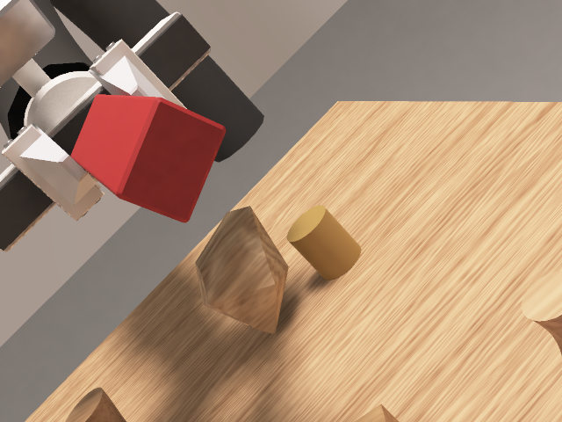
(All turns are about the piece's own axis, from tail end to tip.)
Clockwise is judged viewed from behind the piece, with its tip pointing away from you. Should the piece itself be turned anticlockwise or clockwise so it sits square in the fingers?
anticlockwise
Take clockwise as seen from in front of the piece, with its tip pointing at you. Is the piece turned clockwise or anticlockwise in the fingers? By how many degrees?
23° anticlockwise
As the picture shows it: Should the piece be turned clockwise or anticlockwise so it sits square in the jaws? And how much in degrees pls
23° clockwise
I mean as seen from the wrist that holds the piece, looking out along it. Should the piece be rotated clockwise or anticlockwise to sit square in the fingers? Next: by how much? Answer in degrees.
23° anticlockwise
